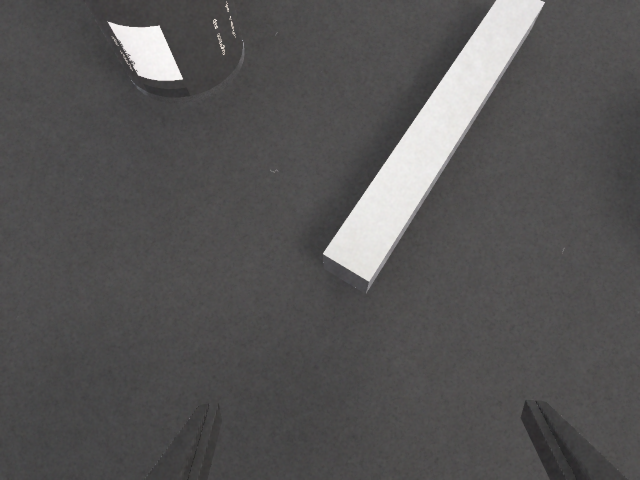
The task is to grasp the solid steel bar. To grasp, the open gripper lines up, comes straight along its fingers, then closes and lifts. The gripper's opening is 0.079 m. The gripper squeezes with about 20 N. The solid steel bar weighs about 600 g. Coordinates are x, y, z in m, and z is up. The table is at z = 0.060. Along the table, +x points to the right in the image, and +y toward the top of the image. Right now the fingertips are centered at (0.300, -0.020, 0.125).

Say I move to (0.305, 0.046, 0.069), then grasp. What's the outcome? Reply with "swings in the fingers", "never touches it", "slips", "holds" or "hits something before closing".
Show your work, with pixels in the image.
Open fingertips: (274, 250) and (455, 247)
Their height above the table: 0.009 m
Way in: clear.
The fingers overlap it by 0.020 m from their tips.
Width at the pads: 0.031 m
Once gripped, the pads press on it about 15° from head-on.
Weight: about 600 g
Center of mass: (442, 125)
That's more twist than the pads can resist.
Answer: swings in the fingers
